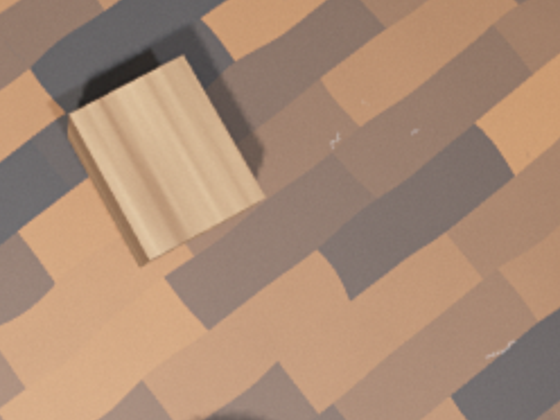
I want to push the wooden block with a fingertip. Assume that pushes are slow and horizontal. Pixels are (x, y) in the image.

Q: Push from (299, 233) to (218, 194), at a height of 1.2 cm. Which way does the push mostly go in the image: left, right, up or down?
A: left

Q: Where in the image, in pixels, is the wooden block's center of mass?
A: (160, 165)

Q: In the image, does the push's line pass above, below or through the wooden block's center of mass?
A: Through it

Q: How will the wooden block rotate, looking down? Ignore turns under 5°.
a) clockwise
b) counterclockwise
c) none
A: c
